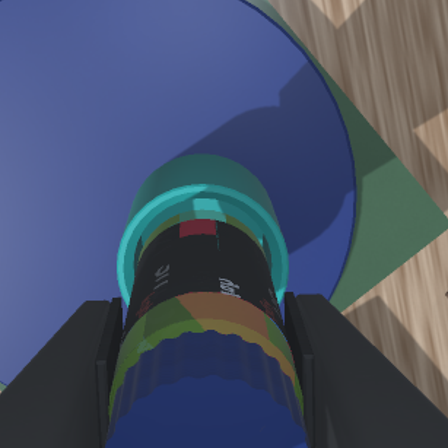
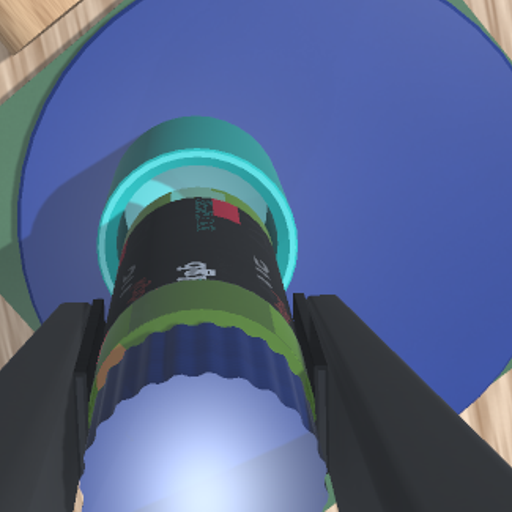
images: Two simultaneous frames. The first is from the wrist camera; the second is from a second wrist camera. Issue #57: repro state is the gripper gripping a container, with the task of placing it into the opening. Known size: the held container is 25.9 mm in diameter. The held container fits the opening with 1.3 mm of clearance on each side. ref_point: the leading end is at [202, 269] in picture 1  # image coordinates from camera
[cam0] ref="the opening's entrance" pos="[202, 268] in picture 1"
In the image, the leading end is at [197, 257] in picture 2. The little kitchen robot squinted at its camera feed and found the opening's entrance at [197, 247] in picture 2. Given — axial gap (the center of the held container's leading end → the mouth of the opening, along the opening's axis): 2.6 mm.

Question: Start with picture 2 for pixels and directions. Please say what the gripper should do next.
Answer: It's lined up and straight, so guide it straight in.
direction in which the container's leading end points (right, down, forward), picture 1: [0.01, -0.13, 0.99]
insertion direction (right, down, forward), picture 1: [0.01, -0.13, 0.99]
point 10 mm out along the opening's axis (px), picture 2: [197, 267]
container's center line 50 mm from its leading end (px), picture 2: [201, 400]
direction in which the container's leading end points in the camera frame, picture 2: [0.01, -0.13, 0.99]
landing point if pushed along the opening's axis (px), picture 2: [197, 252]
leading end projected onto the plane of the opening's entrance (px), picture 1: [202, 265]
